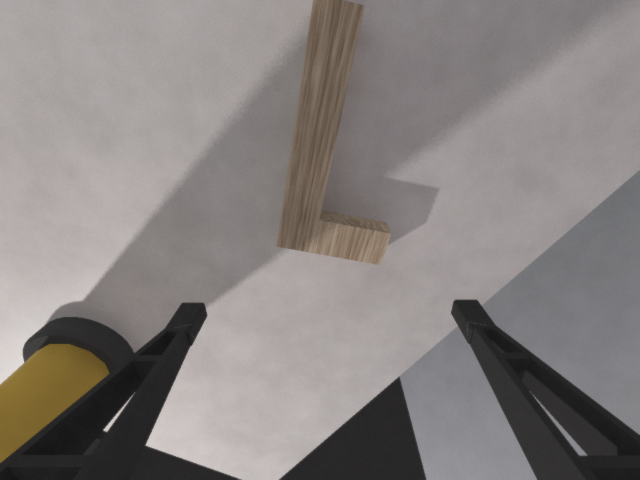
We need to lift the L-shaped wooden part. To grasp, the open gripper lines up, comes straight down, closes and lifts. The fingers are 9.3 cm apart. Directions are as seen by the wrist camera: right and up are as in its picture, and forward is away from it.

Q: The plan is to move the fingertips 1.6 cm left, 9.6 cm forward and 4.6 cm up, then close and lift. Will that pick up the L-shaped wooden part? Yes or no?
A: Yes
